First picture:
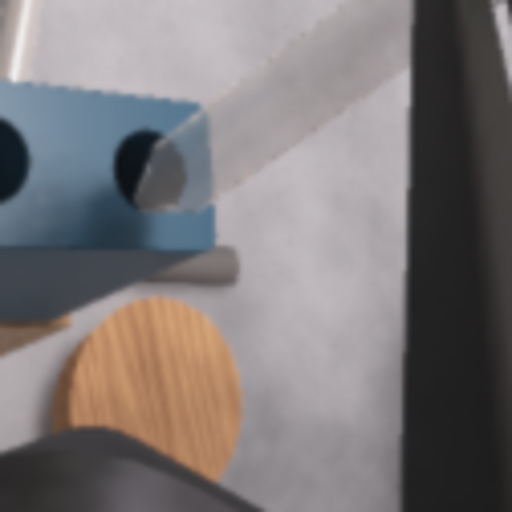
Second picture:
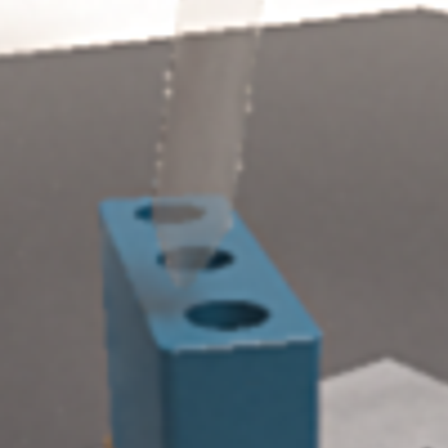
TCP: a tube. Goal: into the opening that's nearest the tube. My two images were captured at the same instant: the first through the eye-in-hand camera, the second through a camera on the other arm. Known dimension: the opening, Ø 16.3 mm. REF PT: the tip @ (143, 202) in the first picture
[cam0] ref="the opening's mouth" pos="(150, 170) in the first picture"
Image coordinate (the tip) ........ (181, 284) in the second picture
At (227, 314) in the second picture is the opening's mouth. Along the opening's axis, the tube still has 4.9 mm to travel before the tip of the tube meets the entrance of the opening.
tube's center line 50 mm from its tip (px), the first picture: (317, 76)
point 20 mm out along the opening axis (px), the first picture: (207, 138)
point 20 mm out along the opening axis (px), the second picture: (226, 210)
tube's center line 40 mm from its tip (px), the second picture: (211, 71)
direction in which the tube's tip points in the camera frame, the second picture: [-0.19, 0.86, 0.47]
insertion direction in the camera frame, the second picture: [-0.03, 0.90, 0.44]
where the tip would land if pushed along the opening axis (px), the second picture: (182, 308)
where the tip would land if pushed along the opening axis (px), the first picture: (129, 210)
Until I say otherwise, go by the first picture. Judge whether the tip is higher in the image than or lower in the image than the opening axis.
lower
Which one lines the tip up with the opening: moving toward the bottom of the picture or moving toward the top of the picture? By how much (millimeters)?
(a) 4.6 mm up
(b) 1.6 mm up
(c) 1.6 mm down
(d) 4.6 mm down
a
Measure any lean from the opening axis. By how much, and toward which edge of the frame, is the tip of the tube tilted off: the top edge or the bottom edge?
5.3° toward the bottom edge
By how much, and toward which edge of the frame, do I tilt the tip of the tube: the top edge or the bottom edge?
5.3° toward the top edge
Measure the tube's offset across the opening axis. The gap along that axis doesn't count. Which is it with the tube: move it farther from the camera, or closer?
Move it farther from the camera, 7.8 mm.
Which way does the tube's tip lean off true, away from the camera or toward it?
Toward
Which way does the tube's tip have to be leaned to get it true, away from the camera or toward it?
Away
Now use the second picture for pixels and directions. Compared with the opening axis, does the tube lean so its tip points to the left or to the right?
left
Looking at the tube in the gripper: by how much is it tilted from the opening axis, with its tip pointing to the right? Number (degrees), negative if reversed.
-9.0
